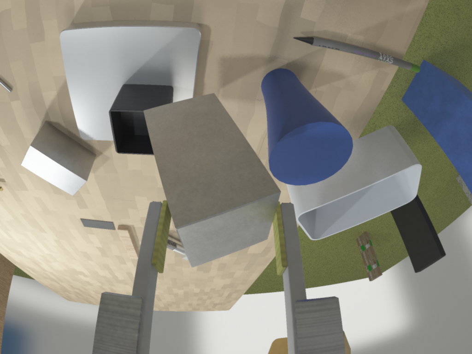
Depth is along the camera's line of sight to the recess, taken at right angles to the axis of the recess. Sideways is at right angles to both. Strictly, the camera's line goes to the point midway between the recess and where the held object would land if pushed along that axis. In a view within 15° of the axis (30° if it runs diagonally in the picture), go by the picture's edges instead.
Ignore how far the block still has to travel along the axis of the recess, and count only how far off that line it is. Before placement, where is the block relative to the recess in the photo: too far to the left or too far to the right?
It's too far to the right.

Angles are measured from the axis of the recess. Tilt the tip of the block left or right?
Right

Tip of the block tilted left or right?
Left

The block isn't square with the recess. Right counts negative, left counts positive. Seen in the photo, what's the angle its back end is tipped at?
-17°

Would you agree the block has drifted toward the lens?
Yes

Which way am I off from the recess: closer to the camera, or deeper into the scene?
Closer to the camera.

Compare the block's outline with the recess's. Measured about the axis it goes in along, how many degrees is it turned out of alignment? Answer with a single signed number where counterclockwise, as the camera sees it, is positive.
+10 degrees
